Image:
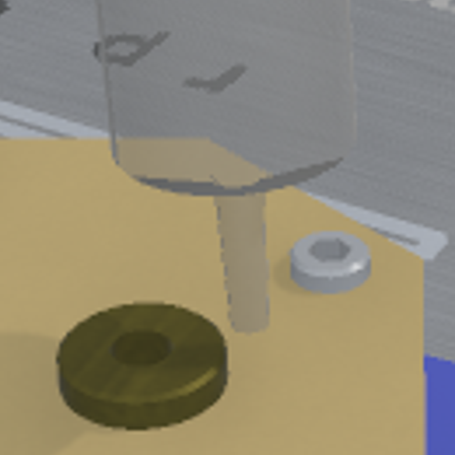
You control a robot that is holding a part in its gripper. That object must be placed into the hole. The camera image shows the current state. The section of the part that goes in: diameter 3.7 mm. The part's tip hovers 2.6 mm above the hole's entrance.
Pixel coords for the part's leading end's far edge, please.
[249, 313]
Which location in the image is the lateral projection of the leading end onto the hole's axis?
[139, 320]
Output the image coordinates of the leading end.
[250, 323]
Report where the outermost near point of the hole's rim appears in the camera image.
[142, 366]
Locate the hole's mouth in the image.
[141, 348]
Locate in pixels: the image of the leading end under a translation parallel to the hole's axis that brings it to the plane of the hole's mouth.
[251, 351]
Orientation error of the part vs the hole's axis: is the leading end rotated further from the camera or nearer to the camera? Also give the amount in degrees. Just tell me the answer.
5° nearer
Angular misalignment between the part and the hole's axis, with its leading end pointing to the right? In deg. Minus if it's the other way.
+2
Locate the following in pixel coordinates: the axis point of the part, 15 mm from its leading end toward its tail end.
[235, 147]
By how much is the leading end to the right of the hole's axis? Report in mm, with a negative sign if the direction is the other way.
+8.4
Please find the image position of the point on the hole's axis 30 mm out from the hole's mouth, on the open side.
[116, 1]
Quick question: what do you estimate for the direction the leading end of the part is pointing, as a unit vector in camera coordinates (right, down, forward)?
[0.04, 0.87, 0.50]
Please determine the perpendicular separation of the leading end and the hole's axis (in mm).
8.5
